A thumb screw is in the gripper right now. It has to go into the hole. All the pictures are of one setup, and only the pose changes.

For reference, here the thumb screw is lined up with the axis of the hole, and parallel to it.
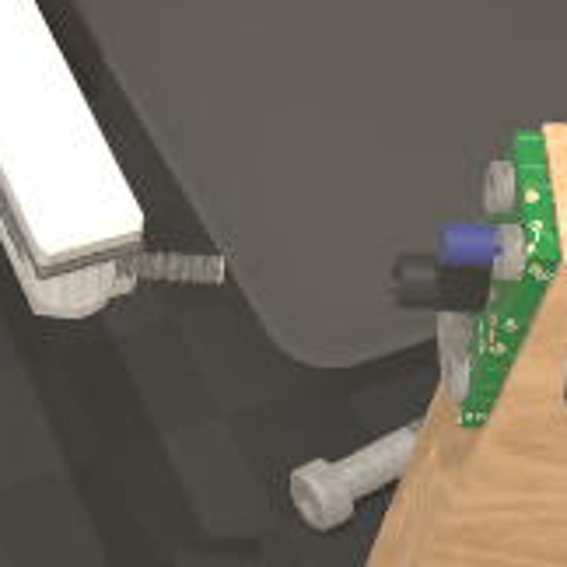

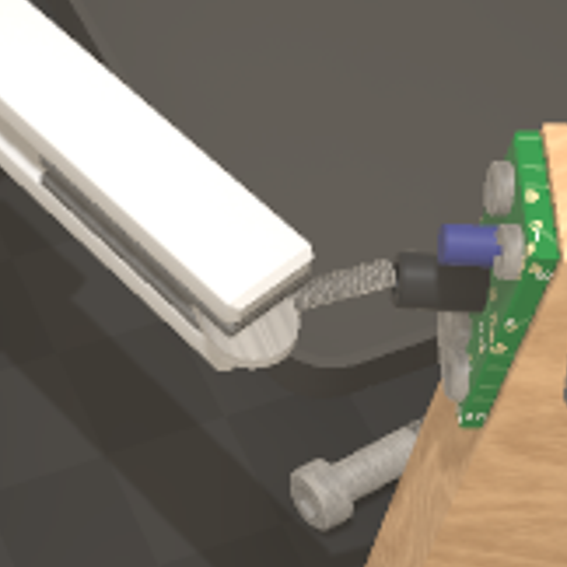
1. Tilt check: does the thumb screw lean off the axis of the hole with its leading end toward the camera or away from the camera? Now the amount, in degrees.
away, 10°
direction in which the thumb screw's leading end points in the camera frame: [0.96, -0.24, 0.12]

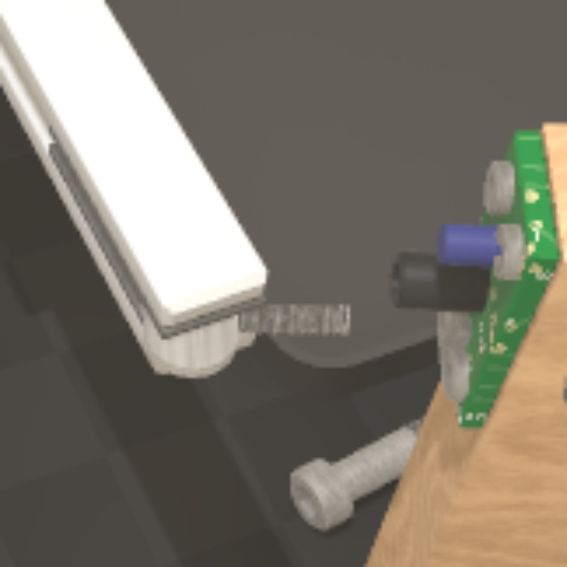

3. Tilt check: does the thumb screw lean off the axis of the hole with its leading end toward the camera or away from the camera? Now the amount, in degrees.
0°
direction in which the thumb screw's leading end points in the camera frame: [1.00, 0.01, -0.05]

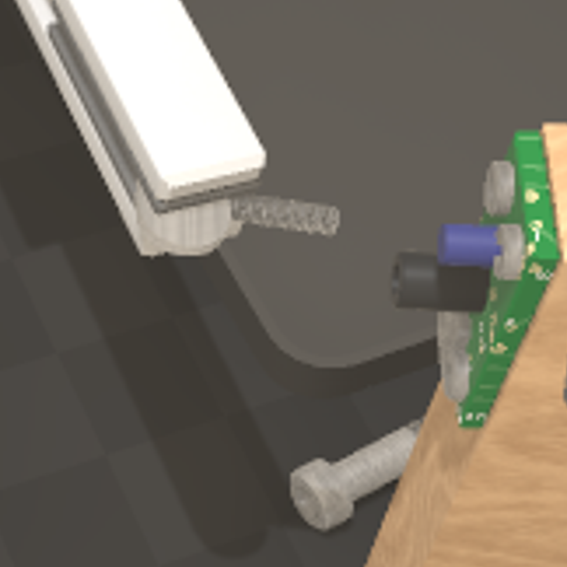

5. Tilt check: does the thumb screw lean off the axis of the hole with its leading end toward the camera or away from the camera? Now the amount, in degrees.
away, 7°
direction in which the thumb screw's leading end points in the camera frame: [0.99, 0.14, 0.08]
